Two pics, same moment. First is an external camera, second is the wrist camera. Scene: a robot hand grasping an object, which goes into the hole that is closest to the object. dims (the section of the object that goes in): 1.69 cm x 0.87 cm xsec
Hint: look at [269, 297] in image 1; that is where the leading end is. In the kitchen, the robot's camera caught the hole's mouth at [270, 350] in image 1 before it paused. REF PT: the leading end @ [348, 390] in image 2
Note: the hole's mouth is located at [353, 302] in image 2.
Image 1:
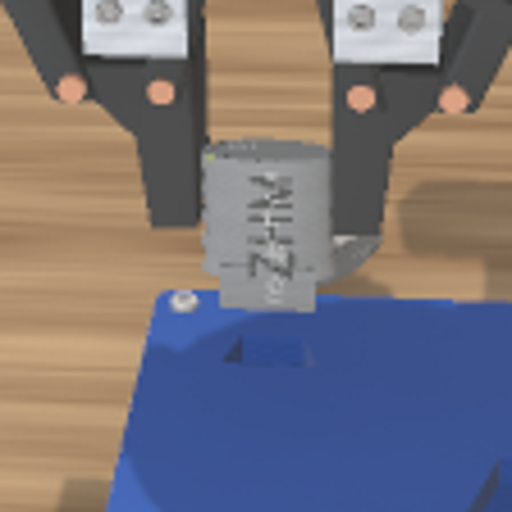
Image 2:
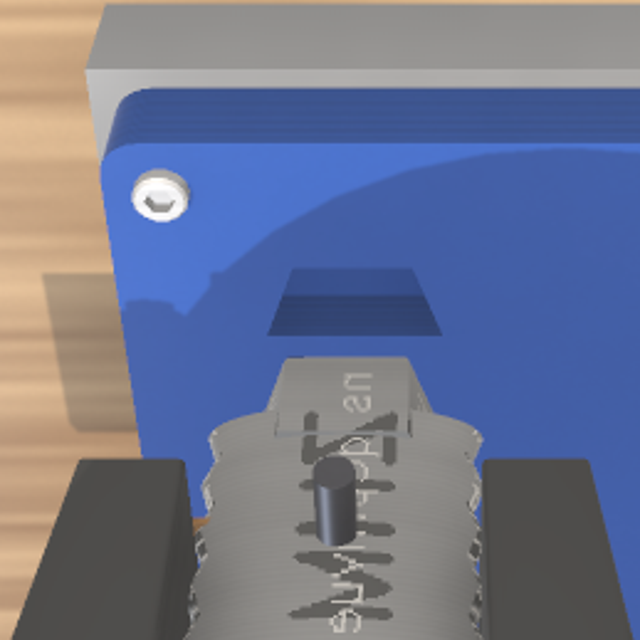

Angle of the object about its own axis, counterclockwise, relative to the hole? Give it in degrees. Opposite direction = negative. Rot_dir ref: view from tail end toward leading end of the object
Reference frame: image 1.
0
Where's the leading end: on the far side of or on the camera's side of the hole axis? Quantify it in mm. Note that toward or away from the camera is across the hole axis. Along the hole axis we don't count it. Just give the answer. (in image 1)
0.0 mm
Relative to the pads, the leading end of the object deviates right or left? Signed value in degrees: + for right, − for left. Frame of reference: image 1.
0
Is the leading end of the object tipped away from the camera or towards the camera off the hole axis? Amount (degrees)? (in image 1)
0°
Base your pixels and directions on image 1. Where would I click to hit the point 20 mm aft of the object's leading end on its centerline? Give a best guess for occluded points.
[268, 201]
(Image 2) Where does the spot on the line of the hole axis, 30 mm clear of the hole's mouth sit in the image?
[338, 560]
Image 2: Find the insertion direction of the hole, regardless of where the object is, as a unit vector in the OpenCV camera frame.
[0.00, -0.56, 0.83]
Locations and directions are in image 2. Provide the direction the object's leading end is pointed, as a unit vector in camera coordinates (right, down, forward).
[0.00, -0.56, 0.83]
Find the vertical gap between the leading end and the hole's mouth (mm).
11.4
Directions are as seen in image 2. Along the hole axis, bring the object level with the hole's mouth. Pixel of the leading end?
[353, 302]
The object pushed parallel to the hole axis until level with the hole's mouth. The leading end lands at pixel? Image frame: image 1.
[270, 350]
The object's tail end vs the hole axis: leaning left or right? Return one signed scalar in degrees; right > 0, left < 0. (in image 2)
0
